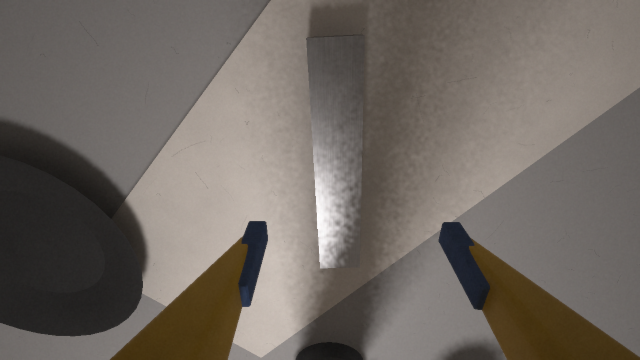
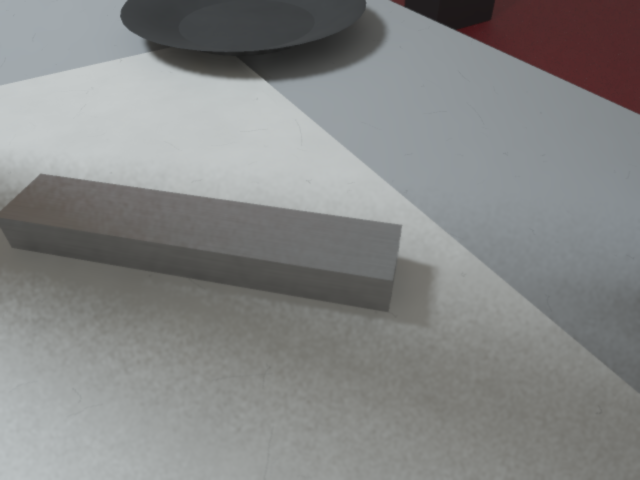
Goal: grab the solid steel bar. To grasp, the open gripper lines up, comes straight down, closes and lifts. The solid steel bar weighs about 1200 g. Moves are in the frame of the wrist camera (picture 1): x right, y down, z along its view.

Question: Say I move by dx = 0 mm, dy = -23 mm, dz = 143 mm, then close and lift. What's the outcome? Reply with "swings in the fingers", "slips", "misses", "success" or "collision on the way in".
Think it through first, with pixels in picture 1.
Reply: Open fingertips: [298, 173] and [370, 173]
Their height above the table: 12 mm
Way in: clear.
The fingers overlap it by 10 mm from their tips.
Width at the pads: 37 mm
Once gripped, the pads press on it head-on.
Weight: about 1200 g
Center of mass: [337, 168], 4 mm horizontally from the middle of where it's gripped
The pads can hold that.
Answer: success

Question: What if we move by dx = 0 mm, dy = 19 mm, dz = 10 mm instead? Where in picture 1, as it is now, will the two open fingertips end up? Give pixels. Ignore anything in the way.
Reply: [272, 274] and [429, 275]

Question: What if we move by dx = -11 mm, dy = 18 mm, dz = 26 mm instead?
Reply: [253, 262] and [391, 263]
